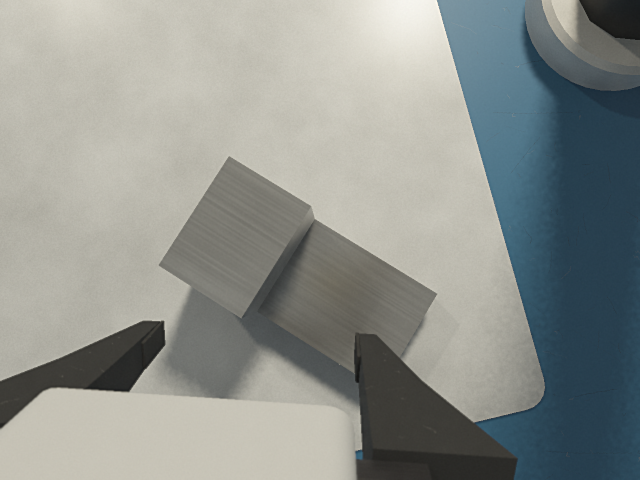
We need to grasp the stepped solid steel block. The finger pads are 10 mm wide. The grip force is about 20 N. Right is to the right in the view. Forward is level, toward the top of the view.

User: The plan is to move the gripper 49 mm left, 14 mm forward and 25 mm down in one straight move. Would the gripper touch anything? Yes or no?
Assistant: Yes

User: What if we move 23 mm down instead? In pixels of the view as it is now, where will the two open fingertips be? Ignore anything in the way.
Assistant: [186, 326] and [351, 336]

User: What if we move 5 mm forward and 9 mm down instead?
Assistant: [173, 316] and [352, 327]
